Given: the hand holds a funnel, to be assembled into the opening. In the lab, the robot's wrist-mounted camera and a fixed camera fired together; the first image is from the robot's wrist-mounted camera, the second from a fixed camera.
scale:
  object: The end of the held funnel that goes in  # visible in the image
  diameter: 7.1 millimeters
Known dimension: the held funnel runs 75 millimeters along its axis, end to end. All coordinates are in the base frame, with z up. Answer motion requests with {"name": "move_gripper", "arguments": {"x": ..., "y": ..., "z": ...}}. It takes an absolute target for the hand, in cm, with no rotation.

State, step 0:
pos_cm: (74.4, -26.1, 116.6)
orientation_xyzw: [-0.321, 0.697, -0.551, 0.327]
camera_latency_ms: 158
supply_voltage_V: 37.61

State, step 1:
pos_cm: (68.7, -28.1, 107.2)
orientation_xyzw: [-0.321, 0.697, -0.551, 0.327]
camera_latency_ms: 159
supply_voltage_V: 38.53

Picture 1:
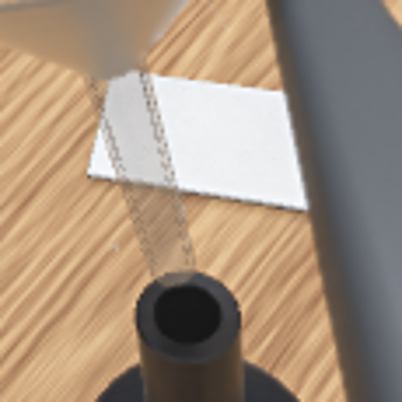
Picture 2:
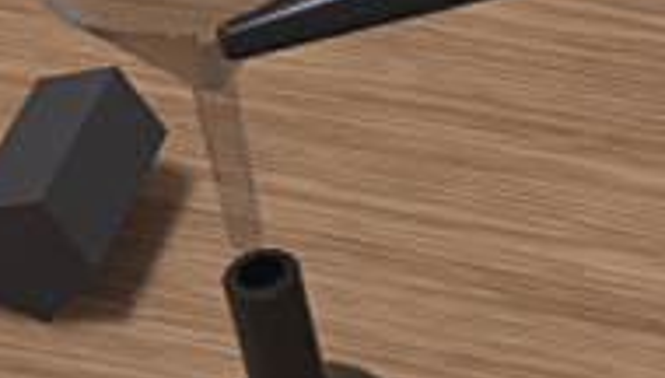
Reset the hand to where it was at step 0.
{"name": "move_gripper", "arguments": {"x": 74.4, "y": -26.1, "z": 116.6}}
